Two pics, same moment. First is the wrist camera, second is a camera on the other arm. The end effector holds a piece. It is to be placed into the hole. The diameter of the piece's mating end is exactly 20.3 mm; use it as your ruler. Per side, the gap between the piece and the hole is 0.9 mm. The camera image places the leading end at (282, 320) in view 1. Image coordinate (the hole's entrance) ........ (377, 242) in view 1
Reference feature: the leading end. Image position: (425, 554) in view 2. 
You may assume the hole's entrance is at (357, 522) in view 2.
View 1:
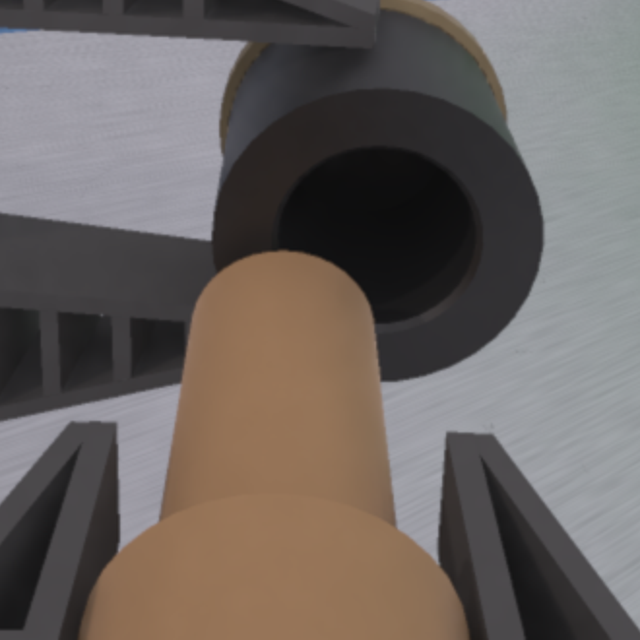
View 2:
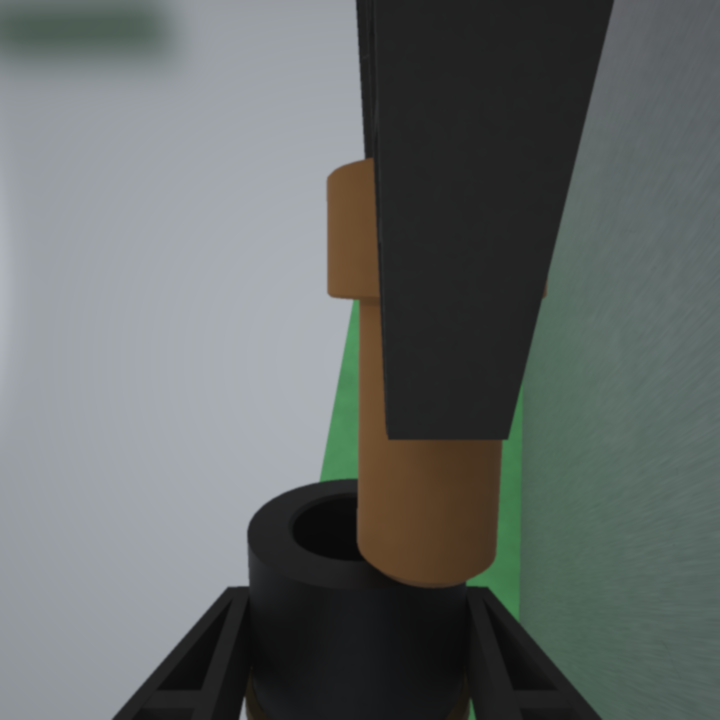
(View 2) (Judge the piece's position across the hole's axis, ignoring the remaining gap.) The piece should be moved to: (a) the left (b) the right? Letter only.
a

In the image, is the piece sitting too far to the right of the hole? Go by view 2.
Yes

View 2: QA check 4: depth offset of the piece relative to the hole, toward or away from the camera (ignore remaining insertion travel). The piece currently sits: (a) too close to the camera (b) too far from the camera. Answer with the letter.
a

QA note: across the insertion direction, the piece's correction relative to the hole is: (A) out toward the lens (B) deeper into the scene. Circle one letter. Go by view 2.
B

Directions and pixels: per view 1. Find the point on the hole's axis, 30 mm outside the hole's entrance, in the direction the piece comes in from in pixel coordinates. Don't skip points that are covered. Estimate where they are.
(403, 449)

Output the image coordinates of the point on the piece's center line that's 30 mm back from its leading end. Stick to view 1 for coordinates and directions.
(277, 550)

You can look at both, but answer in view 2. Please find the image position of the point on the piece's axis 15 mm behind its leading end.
(428, 458)

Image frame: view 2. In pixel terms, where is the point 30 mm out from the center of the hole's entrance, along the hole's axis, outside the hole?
(357, 347)

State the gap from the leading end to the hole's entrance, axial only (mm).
0.2 mm

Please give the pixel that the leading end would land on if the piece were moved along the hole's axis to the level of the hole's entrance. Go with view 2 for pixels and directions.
(425, 555)

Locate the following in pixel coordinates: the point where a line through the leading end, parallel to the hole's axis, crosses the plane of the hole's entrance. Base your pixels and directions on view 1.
(283, 318)

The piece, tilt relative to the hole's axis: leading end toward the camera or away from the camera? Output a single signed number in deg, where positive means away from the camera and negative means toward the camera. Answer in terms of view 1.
0

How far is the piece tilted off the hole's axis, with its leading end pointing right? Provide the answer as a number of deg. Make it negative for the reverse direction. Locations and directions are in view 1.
0

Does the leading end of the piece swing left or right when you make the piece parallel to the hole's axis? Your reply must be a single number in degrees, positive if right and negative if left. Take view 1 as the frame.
0
